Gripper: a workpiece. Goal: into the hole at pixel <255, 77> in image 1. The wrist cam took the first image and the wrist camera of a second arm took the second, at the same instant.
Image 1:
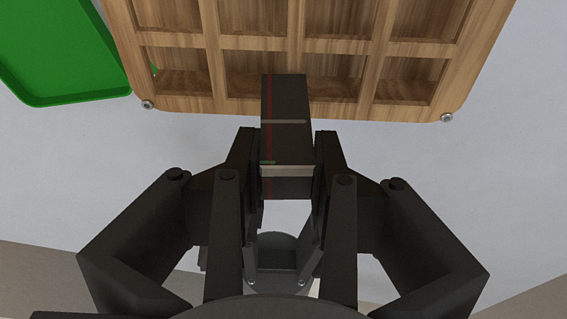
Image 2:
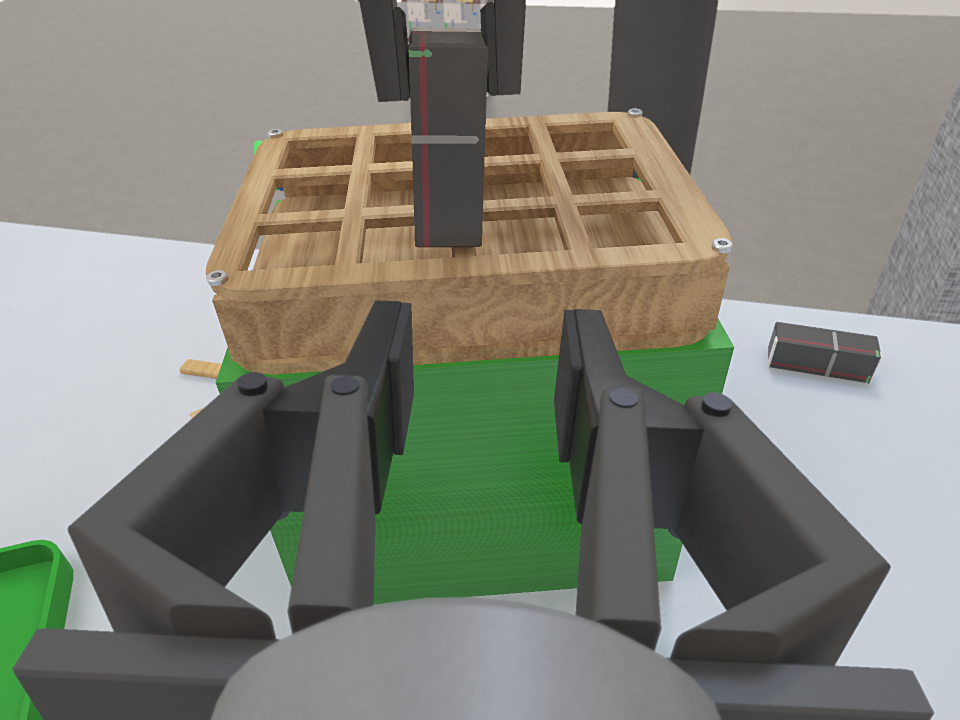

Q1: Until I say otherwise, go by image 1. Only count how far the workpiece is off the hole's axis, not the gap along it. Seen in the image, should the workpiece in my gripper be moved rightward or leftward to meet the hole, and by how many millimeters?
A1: Leftward, 13 mm
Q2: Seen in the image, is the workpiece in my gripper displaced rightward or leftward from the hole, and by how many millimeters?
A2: Rightward, 13 mm
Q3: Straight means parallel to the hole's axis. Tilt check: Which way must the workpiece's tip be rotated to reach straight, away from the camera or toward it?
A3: The tip must be rotated 3.7° toward the camera.
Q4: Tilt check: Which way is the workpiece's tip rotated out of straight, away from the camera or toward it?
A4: The tip is rotated 3.7° away from the camera.
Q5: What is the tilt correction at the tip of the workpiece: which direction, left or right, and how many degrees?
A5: Right, 3.3°
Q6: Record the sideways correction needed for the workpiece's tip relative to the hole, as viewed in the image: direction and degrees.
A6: Right, 3.3°
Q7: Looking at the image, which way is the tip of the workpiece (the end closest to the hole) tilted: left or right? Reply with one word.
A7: left
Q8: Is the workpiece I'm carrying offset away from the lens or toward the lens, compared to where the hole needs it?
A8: It's offset away from the lens.
